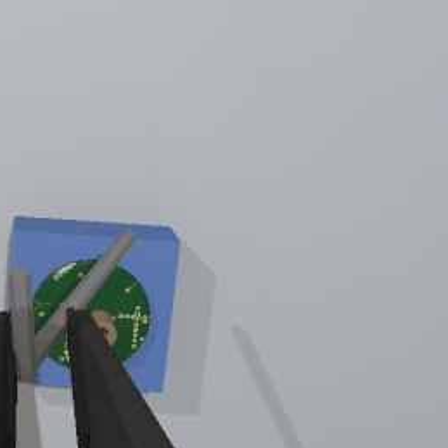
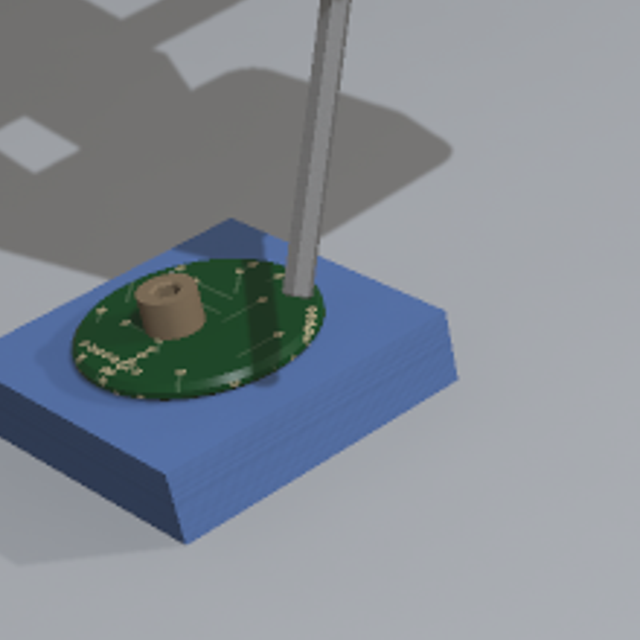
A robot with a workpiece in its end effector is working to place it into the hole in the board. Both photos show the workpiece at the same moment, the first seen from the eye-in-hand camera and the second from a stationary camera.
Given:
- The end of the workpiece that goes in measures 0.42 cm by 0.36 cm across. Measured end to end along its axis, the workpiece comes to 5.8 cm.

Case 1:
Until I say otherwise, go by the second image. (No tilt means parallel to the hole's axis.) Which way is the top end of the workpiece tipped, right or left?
It's tipped right.
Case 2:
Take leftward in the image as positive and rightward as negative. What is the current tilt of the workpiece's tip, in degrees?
21°
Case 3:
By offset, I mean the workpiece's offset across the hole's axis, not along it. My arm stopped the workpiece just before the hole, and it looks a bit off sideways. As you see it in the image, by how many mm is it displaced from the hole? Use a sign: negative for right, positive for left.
-17.6 mm
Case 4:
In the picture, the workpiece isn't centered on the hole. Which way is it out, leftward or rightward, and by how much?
Rightward, 17.6 mm
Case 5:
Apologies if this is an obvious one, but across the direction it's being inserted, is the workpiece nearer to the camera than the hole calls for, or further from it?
nearer
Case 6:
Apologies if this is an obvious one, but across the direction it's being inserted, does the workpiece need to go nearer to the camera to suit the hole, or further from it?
further
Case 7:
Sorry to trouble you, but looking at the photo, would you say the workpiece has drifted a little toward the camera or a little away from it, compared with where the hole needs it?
toward
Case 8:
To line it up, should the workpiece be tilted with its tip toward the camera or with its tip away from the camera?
Tilt it 23° with its tip away from the camera.
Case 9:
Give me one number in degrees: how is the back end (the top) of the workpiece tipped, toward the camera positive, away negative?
-23°
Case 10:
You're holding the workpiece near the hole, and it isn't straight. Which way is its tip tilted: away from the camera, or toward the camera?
toward
